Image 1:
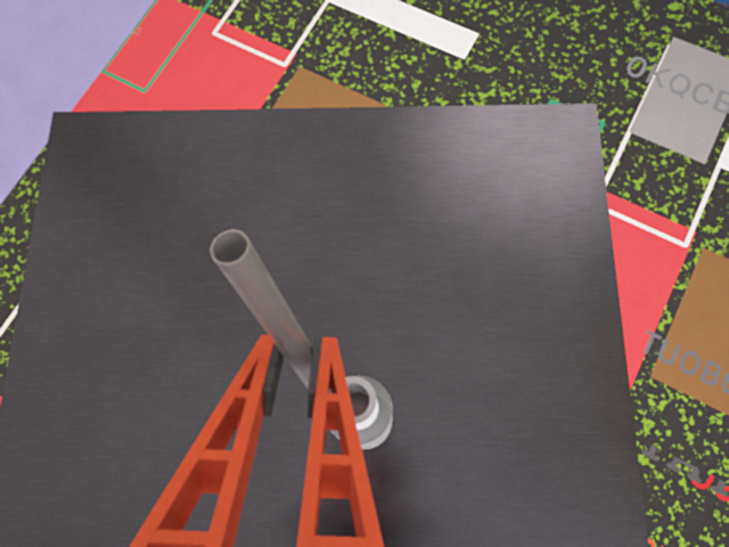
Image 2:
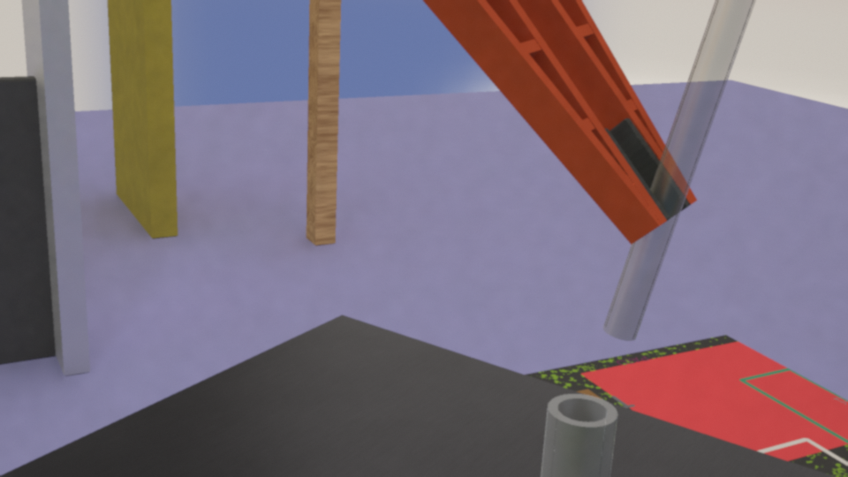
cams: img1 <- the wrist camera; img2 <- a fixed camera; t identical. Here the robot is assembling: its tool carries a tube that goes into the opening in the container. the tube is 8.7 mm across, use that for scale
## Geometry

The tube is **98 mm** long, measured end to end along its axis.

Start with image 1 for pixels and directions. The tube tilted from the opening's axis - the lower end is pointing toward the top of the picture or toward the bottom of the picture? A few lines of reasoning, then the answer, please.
Lower end at (320, 384)
50 mm back along its center line: (285, 331)
If it were straight, that would be at (300, 361)
The difference has a component of 31.2 px toward the top of the picture
At about 3.57 px/mm, that's 31.2 / 3.57 = 8.7 mm
Its back end leans asin(8.7 / 50) = 10° that way, so its lower end points toward the bottom of the picture
So: Down

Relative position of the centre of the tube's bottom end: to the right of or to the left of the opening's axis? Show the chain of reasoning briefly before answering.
Lower end at (320, 384), opening at (352, 399)
Gap along the axis ≈ 19.0 mm
Pushed straight in, it lands at (325, 391)
Its miss has a component of 27.4 px to the left
Scale that way ≈ 2.63 px/mm
Offset = 27.4 / 2.63 = 10.4 mm
So: Left

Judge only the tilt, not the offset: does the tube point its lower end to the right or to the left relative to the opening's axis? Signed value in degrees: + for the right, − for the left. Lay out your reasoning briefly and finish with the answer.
Lower end at (320, 384)
50 mm back along its center line: (285, 331)
If it were straight, that would be at (300, 361)
The difference has a component of 17.2 px to the left
At about 3.58 px/mm, that's 17.2 / 3.58 = 4.8 mm
Its back end leans asin(4.8 / 50) = 6° that way, so its lower end points to the right
So: 6

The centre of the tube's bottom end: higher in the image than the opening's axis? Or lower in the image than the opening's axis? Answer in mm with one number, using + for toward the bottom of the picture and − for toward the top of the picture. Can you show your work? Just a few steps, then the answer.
Lower end at (320, 384), opening at (352, 399)
Gap along the axis ≈ 19.0 mm
Pushed straight in, it lands at (325, 391)
Its miss has a component of 9.0 px toward the top of the picture
Scale that way ≈ 2.67 px/mm
Offset = 9.0 / 2.67 = 3.4 mm
So: -3.4
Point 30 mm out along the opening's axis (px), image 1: (347, 390)
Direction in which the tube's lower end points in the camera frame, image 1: [0.13, 0.46, 0.88]
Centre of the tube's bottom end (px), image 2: (619, 332)
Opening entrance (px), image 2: (582, 409)
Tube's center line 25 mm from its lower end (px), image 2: (650, 244)
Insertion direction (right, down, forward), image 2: [-0.05, 0.95, 0.32]
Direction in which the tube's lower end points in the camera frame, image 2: [-0.25, 0.91, 0.32]
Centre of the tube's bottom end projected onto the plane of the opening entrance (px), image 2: (611, 399)
